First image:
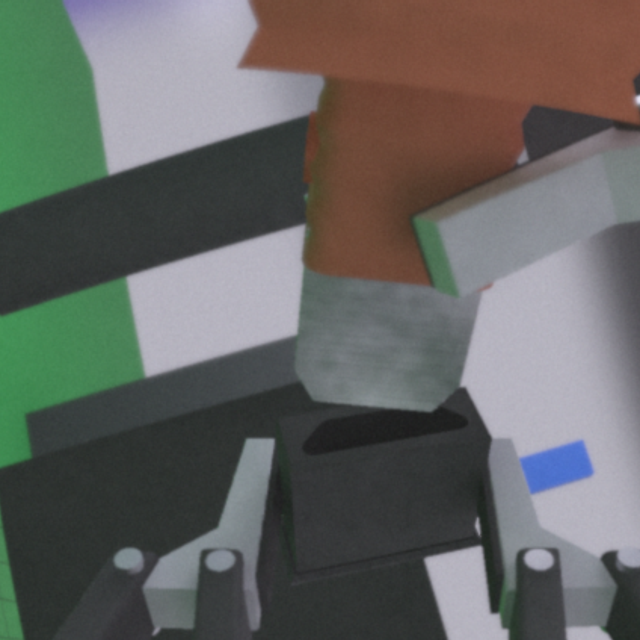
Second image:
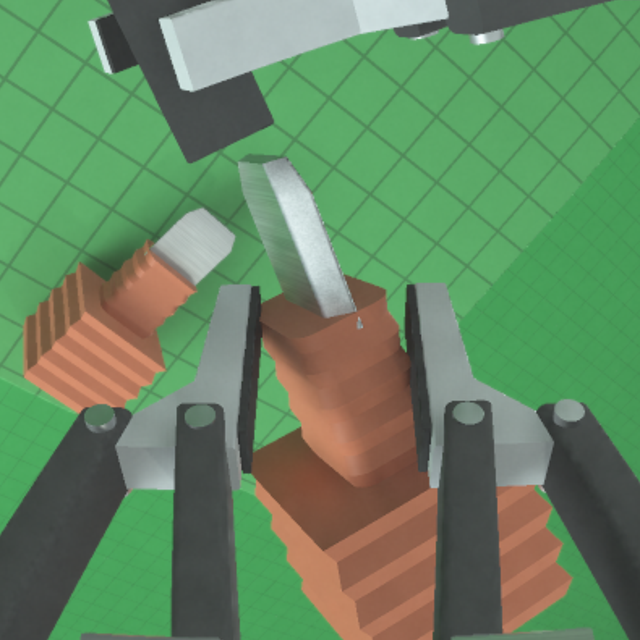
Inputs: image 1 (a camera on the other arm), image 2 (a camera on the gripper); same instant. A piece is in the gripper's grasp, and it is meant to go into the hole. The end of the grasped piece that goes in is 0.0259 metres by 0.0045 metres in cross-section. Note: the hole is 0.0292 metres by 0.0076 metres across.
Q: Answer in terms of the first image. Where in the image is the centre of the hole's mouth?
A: (383, 426)
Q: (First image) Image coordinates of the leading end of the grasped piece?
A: (372, 399)
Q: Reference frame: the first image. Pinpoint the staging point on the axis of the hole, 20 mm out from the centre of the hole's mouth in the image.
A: (388, 333)
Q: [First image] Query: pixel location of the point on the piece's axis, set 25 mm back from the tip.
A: (395, 261)
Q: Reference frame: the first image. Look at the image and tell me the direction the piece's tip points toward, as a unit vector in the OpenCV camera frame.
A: [-0.12, 0.77, 0.63]
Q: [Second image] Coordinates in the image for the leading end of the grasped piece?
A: (258, 158)
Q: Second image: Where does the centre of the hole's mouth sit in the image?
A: (221, 120)
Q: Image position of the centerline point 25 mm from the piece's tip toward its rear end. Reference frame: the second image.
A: (311, 294)
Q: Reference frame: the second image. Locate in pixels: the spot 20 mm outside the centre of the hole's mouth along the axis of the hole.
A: (272, 227)
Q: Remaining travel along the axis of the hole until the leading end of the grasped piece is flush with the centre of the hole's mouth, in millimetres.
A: 9 mm
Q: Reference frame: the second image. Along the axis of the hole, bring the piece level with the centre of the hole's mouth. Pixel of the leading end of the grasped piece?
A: (234, 109)
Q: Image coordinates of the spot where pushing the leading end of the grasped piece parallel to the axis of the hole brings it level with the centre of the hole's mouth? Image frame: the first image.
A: (371, 440)
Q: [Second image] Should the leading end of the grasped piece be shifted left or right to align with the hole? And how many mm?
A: 3 mm left
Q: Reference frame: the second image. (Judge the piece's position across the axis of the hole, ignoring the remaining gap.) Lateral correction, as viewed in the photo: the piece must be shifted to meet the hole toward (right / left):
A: Left
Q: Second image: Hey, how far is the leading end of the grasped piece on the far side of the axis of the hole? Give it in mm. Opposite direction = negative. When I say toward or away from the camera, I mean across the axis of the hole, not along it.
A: 3
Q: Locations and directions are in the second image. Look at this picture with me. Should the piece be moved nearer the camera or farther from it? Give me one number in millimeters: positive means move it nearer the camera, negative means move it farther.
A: +3 mm
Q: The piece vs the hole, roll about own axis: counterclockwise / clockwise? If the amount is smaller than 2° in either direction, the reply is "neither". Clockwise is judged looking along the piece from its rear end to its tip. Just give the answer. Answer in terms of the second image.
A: Clockwise
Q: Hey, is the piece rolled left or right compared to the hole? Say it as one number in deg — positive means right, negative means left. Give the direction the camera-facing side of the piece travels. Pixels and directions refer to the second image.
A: 15
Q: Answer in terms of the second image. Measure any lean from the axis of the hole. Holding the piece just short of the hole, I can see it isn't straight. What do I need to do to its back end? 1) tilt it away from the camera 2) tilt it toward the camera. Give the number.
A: 1
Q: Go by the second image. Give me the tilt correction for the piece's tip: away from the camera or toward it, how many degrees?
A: Toward the camera, 7°
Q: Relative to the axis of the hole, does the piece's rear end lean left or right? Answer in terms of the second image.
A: Left
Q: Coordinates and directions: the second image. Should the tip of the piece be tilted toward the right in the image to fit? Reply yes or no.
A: no
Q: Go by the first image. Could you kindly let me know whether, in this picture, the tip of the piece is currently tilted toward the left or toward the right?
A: The tip is tilted toward the left.
